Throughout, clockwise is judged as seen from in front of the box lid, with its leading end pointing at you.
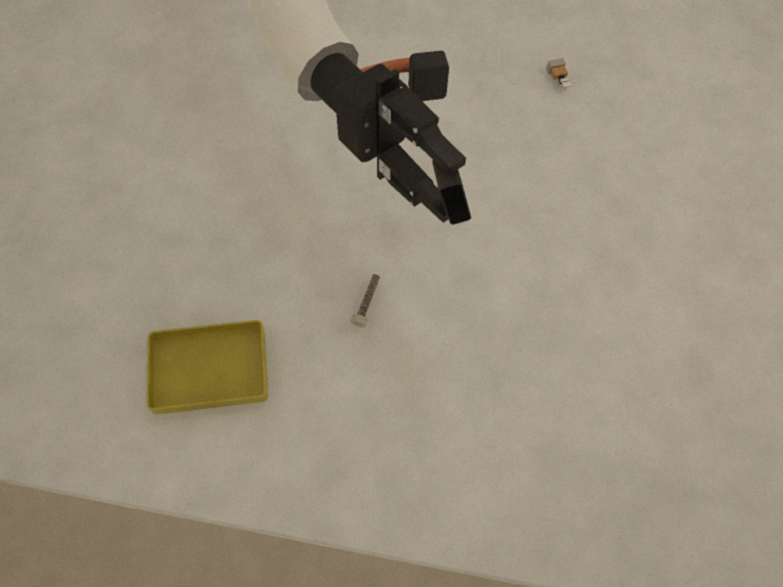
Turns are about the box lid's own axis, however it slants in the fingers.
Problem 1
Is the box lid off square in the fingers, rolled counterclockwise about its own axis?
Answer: Yes
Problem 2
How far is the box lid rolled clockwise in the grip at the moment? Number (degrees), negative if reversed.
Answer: -16
